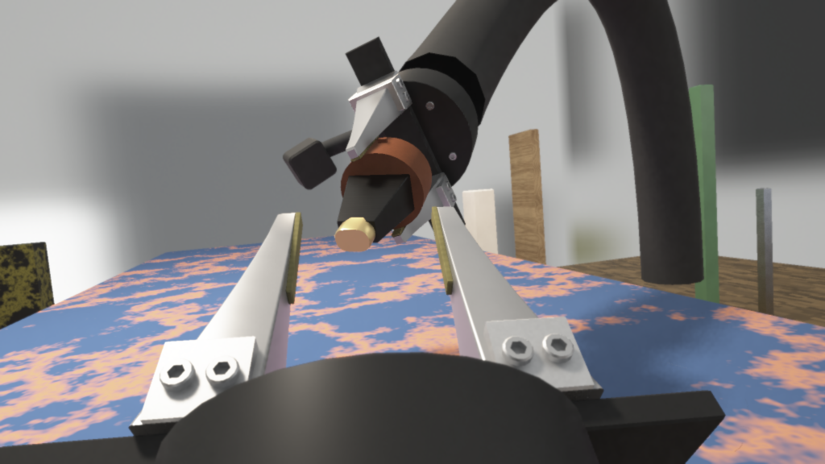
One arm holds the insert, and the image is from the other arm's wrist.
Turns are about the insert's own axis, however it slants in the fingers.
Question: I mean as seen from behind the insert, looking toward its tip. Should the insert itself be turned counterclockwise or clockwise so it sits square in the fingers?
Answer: Clockwise
